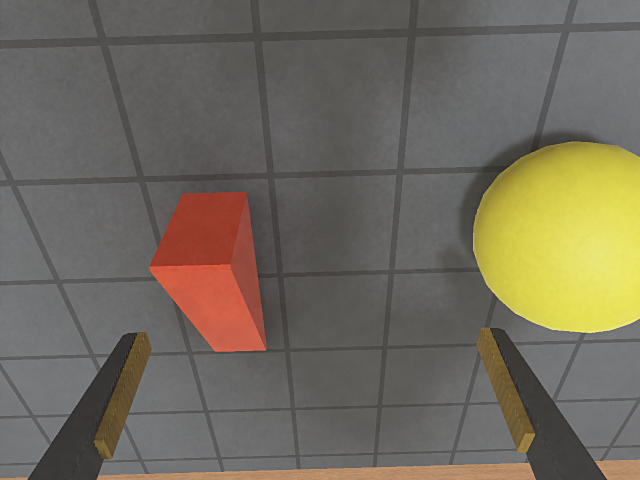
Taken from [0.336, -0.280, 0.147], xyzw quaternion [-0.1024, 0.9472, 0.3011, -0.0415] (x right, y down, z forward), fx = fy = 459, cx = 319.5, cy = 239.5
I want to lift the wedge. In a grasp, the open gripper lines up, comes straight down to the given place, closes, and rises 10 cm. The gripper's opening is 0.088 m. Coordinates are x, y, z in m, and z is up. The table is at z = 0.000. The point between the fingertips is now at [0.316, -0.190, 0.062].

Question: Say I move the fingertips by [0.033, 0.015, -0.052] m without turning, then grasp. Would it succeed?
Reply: Yes

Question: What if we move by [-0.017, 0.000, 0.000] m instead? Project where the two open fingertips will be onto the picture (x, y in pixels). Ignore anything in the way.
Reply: [215, 348] and [536, 344]

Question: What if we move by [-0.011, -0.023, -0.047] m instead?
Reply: [225, 187] and [495, 184]

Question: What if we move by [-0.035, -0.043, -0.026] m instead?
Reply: [311, 178] and [633, 176]

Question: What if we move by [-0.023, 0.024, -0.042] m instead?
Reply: [243, 308] and [474, 305]

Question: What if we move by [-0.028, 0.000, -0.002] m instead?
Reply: [253, 347] and [567, 343]
